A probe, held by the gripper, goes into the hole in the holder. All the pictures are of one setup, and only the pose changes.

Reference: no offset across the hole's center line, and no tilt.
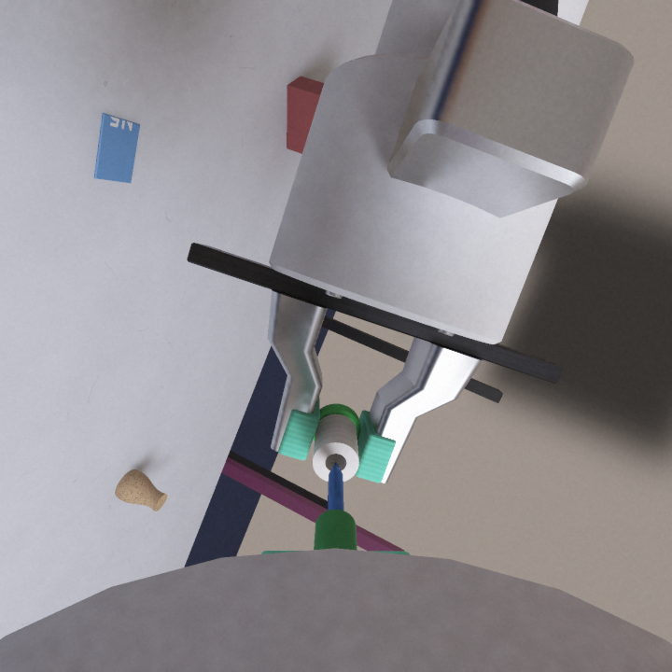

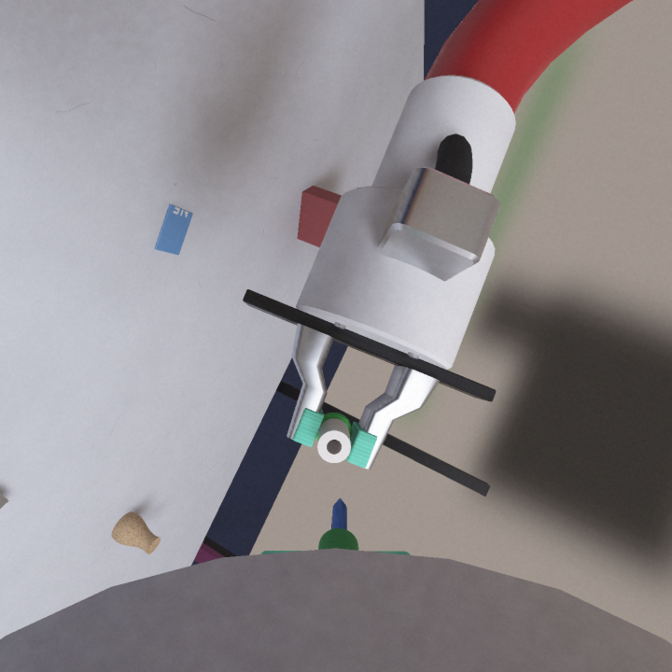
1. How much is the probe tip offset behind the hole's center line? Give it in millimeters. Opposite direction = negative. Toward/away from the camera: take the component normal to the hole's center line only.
-2
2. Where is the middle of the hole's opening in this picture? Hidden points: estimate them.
x=334, y=446

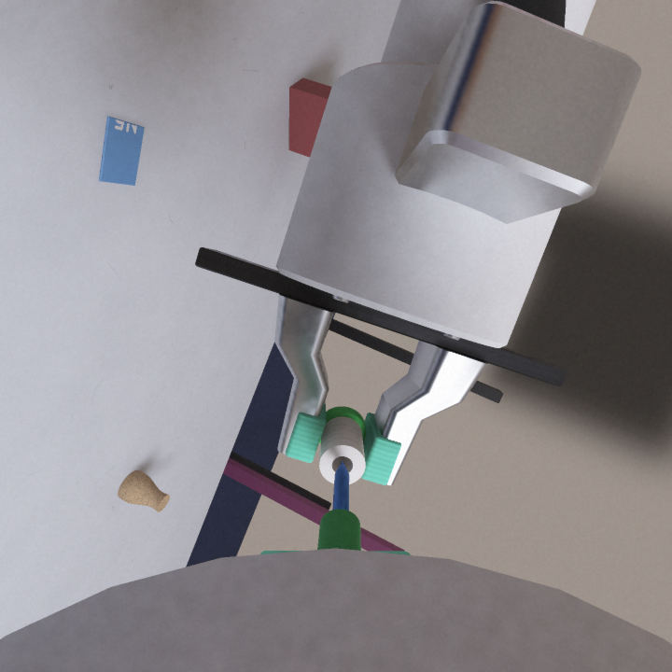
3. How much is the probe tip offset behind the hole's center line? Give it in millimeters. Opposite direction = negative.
-2
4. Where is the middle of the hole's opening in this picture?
x=342, y=465

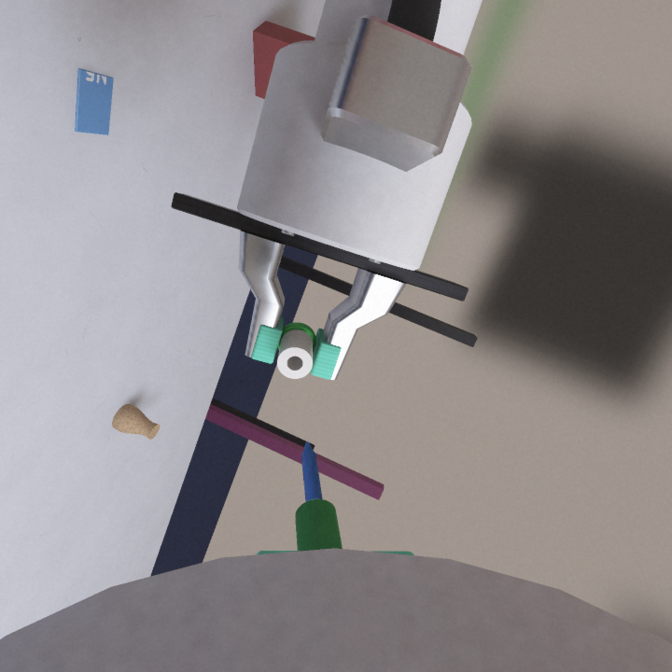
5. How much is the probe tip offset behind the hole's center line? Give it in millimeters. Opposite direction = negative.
0
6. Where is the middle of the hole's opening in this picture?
x=294, y=363

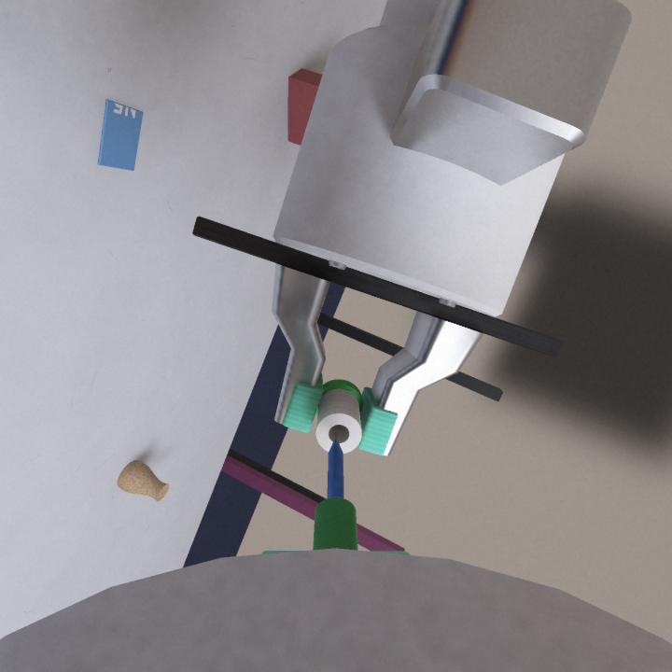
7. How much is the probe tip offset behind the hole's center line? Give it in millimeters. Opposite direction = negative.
-1
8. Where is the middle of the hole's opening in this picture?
x=338, y=434

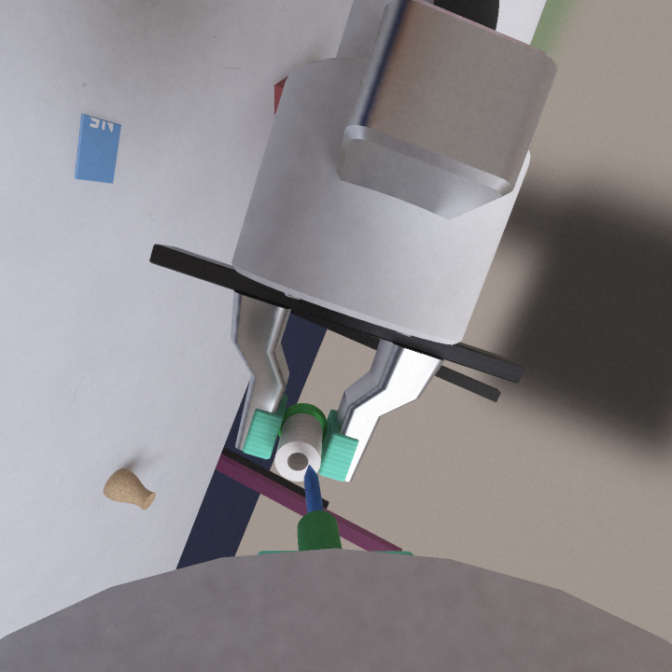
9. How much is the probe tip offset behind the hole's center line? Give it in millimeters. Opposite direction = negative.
-1
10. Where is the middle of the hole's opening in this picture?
x=297, y=461

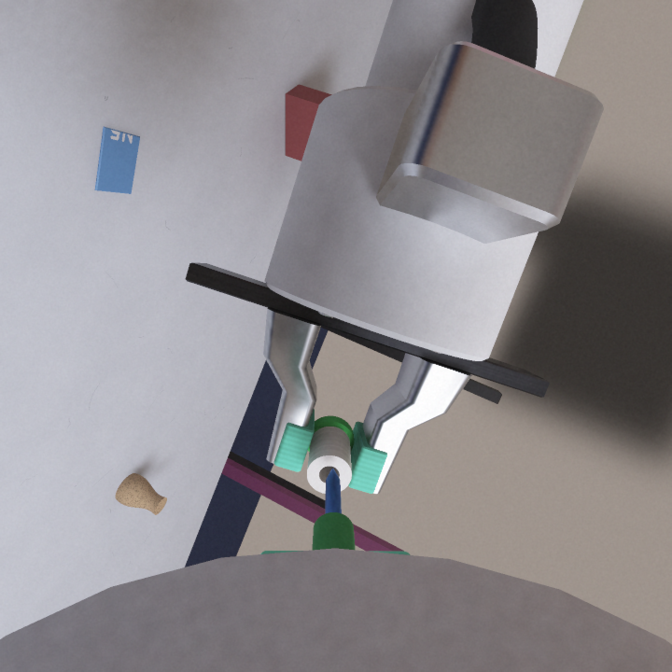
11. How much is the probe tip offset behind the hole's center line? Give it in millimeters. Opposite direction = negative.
-4
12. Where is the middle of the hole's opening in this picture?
x=329, y=475

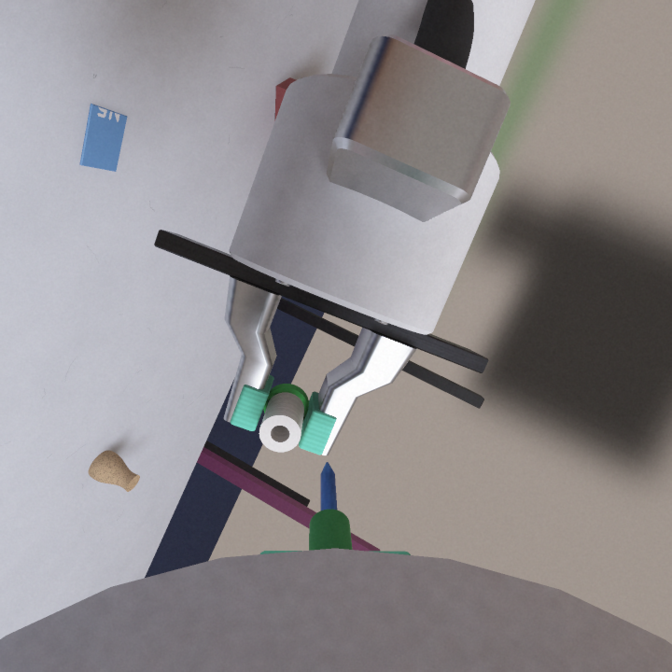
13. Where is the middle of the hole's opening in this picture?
x=280, y=433
